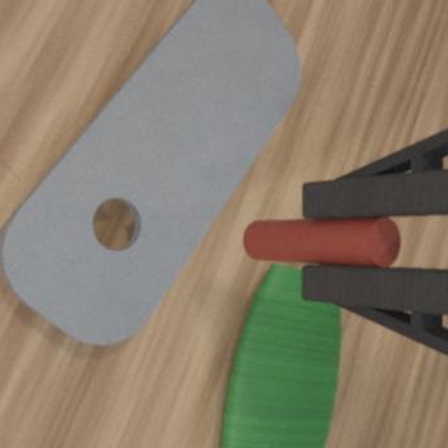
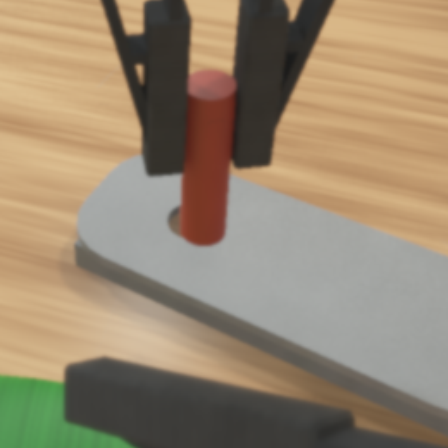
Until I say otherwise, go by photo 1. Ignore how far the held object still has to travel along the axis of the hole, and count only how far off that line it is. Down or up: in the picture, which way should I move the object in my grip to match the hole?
up
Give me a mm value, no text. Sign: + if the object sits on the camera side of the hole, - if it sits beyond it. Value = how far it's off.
-21
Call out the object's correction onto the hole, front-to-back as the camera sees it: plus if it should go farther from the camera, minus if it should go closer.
-21 mm
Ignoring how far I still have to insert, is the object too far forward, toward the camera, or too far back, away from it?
It's too far back.
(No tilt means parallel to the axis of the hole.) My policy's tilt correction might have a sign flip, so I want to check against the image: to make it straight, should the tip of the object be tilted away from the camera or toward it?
The tip should be tilted toward the camera.
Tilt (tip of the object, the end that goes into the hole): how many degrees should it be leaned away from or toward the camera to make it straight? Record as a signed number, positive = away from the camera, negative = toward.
-2°
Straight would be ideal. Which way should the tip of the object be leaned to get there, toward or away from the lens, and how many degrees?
Toward the lens, 2°
